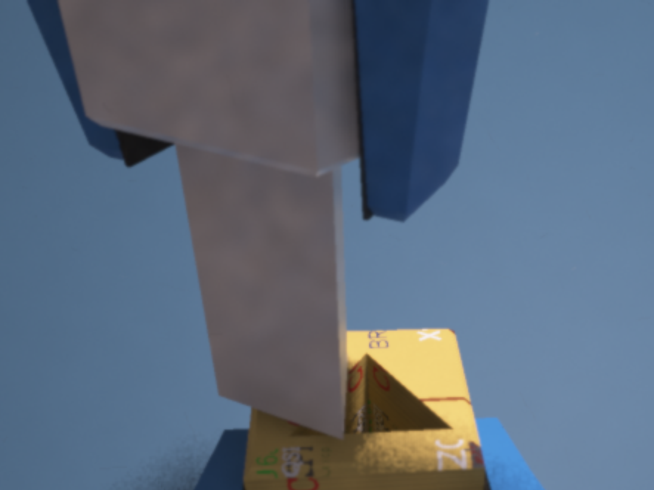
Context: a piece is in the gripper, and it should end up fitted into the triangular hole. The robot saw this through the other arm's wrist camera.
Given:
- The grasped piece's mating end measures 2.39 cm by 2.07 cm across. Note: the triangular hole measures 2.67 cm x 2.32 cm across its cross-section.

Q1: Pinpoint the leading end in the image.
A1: (303, 397)
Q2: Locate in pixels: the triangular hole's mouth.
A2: (370, 403)
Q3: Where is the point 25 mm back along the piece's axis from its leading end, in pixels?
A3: (291, 247)
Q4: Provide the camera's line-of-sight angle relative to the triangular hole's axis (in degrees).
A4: 53
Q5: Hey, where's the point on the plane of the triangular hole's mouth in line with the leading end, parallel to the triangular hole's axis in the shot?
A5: (304, 403)
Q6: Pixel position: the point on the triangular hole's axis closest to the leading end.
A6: (370, 397)
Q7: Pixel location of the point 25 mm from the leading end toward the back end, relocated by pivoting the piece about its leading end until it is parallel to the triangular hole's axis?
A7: (284, 253)
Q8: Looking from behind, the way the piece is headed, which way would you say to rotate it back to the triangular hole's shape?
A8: Counterclockwise.
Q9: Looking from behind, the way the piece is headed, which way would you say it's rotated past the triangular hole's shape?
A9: Clockwise.
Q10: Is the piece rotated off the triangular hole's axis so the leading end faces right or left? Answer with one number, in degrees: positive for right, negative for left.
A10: -2
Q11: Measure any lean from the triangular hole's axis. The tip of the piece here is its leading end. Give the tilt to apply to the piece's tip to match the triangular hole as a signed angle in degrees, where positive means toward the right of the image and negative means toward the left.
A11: +2°
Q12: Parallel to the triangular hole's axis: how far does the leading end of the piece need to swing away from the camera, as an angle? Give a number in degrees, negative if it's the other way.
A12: 4
